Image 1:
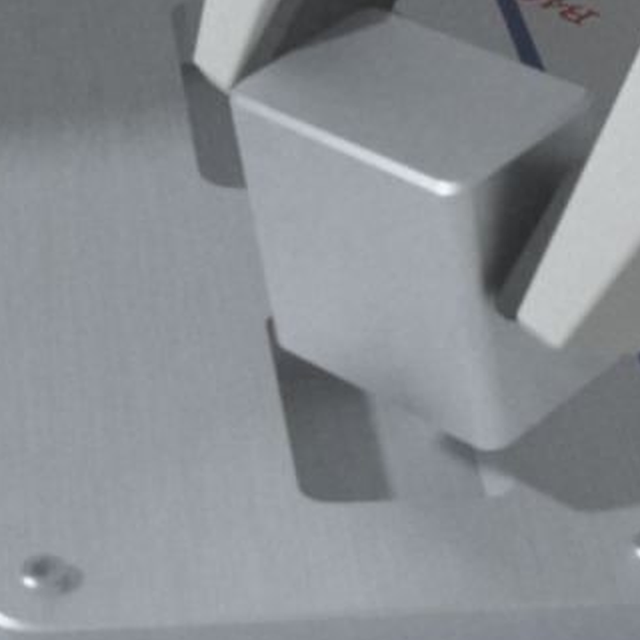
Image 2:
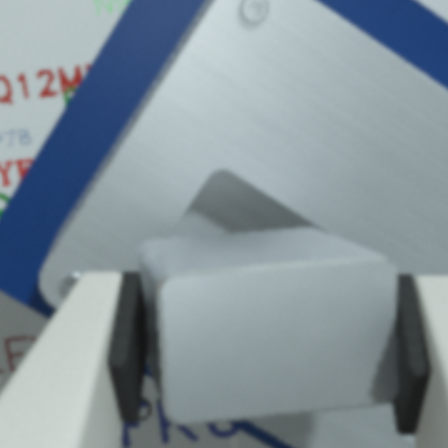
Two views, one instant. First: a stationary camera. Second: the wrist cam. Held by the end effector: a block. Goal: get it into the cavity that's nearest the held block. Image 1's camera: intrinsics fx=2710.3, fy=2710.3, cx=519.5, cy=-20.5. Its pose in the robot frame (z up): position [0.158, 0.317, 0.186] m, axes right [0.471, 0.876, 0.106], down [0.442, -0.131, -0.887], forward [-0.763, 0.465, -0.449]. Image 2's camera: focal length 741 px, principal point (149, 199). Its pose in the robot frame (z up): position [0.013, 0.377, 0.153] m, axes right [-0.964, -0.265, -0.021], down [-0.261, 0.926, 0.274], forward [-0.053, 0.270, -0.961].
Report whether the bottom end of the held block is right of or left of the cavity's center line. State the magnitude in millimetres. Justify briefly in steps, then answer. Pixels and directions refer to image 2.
Leading end at (232, 292), cavity at (260, 260)
Gap along the axis ≈ 7.3 mm
Pushed straight in, it lands at (228, 273)
Its miss has a component of 34.8 px left
Scale that way ≈ 6.52 px/mm
Offset = 34.8 / 6.52 = 5.3 mm
Answer: 5.3 mm left
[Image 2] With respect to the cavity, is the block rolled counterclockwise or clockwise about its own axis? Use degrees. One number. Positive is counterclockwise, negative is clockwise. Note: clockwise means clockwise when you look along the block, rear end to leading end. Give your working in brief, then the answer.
Across its leading end, its midline runs from (143, 299) to (319, 284)
Matched to the cavity, that would run from (156, 246) to (305, 336)
So it's rolled about 36° counterclockwise
Answer: 36
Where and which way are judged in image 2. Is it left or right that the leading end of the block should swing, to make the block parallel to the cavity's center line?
Right
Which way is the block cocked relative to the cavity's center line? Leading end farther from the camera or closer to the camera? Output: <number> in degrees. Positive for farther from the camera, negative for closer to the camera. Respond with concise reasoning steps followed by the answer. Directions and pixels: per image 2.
Leading end at (232, 292)
20 mm back along its center line: (268, 327)
If it were straight, that would be at (247, 358)
The difference has a component of 22.5 px closer to the camera
At about 7.64 px/mm, that's 22.5 / 7.64 = 2.9 mm
Its rear end leans asin(2.9 / 20) = 8° that way, so its leading end points farther from the camera
Answer: 8
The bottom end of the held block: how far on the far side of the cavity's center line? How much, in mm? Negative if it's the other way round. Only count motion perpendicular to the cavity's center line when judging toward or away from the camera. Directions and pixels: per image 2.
0.8
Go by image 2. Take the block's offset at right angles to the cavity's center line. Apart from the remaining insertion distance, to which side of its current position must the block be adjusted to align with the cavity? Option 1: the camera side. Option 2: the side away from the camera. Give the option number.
1
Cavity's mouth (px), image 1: (385, 399)
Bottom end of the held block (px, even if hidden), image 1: (449, 348)
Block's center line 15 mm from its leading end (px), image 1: (426, 204)
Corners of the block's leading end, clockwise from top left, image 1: (278, 344), (409, 253), (625, 353), (494, 455)
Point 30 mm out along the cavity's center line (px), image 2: (293, 352)
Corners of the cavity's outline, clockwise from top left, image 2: (217, 163), (370, 259), (300, 350), (151, 260)
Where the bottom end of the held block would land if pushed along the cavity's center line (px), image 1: (441, 417)
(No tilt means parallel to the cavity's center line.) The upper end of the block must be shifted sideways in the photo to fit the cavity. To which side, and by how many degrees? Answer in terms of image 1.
Right, 13°
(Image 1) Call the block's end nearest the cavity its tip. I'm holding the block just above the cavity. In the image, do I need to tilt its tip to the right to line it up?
No
